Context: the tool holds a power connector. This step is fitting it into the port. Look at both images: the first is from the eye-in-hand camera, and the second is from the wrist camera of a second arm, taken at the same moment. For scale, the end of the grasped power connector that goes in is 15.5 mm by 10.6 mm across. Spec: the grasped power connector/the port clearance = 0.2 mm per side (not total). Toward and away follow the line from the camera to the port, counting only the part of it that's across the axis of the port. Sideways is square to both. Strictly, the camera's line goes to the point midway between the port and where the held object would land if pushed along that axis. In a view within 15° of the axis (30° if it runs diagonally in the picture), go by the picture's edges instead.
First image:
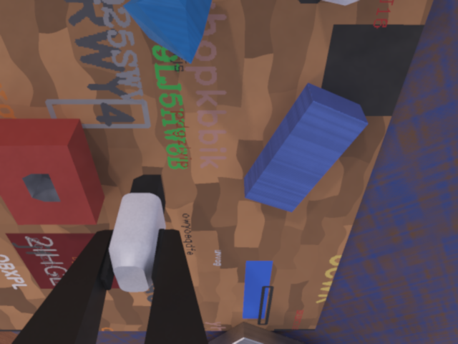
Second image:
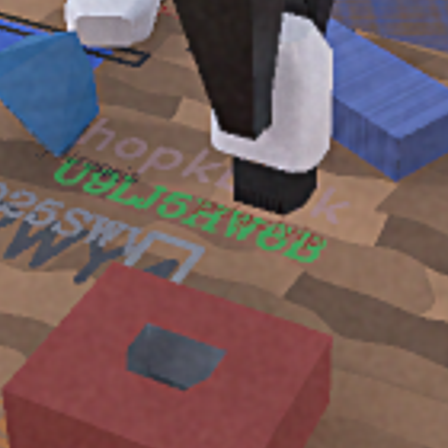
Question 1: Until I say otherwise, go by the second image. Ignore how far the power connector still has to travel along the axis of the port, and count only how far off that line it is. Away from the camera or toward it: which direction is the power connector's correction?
Toward the camera.
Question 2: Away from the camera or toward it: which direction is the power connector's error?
Away from the camera.
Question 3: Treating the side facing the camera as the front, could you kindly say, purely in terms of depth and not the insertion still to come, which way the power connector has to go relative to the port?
Toward the front
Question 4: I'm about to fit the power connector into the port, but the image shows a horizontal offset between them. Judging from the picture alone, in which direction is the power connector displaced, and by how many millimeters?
Right, 19 mm.
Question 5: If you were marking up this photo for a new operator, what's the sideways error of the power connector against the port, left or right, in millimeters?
Right, 19 mm
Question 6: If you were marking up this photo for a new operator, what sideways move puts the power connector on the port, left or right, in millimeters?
Left, 19 mm
